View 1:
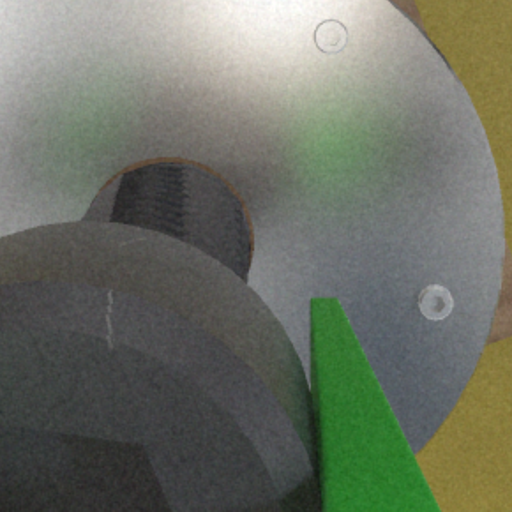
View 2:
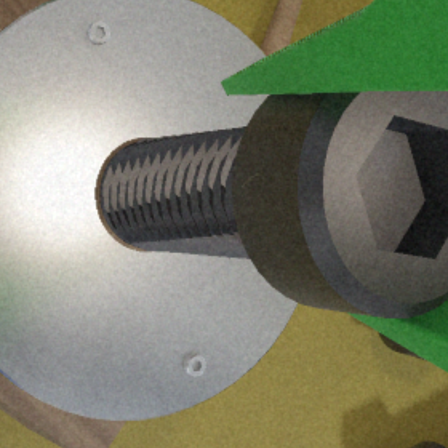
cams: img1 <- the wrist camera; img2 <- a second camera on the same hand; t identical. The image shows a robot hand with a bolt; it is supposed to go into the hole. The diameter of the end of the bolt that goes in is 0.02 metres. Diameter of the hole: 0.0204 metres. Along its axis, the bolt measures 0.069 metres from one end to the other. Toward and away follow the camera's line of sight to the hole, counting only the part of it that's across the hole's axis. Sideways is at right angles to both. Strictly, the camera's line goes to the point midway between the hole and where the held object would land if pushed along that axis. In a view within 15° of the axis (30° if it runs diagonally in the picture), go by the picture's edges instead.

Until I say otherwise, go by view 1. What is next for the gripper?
It's lined up and straight, so push it straight in.
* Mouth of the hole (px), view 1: (168, 241)
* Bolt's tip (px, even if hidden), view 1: (168, 241)
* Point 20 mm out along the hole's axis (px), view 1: (147, 293)
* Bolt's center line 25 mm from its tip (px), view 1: (142, 309)
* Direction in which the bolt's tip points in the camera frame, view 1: [0.00, -0.12, 0.99]
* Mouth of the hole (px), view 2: (147, 194)
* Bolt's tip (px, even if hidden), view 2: (148, 194)
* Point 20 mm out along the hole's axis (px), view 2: (203, 193)
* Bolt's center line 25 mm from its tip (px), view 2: (221, 193)
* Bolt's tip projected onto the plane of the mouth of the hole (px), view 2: (147, 194)
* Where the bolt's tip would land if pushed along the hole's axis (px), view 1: (168, 241)
